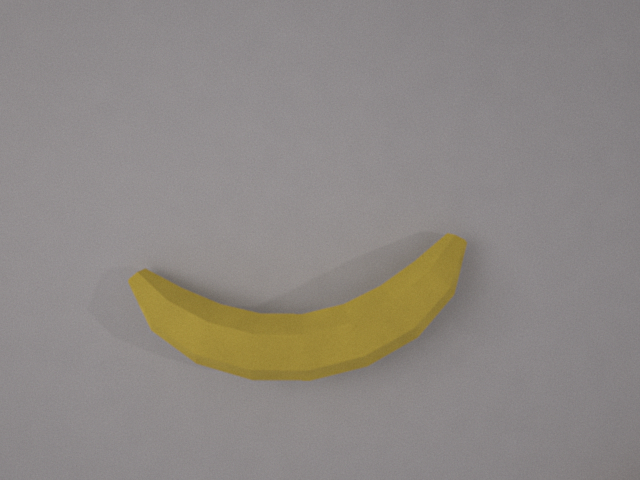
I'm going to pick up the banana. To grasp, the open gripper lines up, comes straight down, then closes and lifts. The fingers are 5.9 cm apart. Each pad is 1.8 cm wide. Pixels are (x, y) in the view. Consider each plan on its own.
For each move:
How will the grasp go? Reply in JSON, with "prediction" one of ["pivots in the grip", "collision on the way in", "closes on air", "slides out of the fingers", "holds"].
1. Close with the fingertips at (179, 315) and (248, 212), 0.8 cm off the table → {"prediction": "collision on the way in"}
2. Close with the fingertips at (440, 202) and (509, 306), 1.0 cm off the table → {"prediction": "slides out of the fingers"}
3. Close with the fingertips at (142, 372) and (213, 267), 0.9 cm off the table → {"prediction": "holds"}
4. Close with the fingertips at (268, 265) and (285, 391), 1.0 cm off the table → {"prediction": "holds"}
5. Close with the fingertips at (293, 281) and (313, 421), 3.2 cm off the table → {"prediction": "closes on air"}
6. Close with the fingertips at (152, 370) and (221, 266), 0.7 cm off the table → {"prediction": "holds"}
